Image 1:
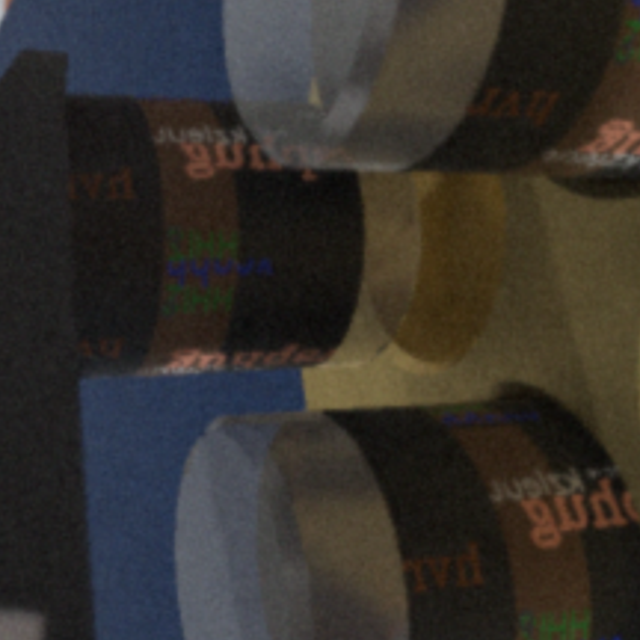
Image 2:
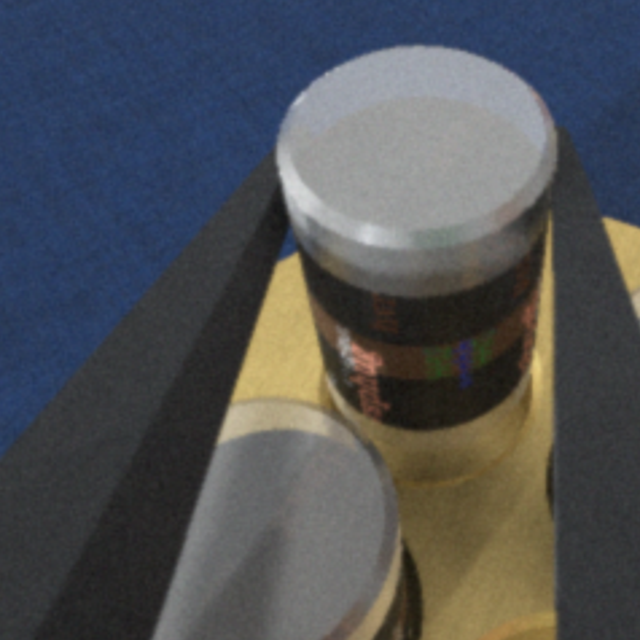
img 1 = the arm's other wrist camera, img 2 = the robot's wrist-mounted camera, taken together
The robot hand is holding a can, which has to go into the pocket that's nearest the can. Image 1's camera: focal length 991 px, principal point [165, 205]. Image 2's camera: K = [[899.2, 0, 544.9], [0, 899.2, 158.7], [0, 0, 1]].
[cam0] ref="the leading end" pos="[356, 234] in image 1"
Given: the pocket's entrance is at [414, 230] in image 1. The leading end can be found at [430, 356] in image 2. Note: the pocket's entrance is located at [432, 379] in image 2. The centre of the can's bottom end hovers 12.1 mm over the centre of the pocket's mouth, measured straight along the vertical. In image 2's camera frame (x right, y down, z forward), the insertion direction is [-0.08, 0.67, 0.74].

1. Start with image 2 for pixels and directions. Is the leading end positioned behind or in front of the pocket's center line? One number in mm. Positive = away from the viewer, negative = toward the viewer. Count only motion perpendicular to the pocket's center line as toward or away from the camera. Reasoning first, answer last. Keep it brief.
Image 2: leading end at [430, 356], pocket at [432, 379]
Image 1: leading end at [356, 234], pocket at [414, 230]
Let g be the gap along the axis, d the offset away from image 2's camera, and s the offset to the right in image 2
s ≈ -0.2 mm
In image 2 it looks 4.7 mm out along the axis: 0.48 g + 0.88 d = 4.7
In image 1 it looks 9.7 mm out along the axis: 0.84 g + 0.47 d - 0.25 s = 9.7
Solving: g = 12.2 mm, d = -1.3 mm
=> -1.3
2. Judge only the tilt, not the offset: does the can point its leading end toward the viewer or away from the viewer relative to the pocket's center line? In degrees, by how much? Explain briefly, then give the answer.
If it were straight, the can would be seen about 30° from end-on
It's seen about 30° from end-on
Its rear end leans 30 - 30 = 0°
=> 0 deg
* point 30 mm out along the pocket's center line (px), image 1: [257, 229]
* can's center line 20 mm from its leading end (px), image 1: [247, 235]
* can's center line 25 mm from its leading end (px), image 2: [427, 291]
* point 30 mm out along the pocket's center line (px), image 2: [430, 306]
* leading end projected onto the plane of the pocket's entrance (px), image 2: [431, 384]
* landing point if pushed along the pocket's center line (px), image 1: [417, 235]
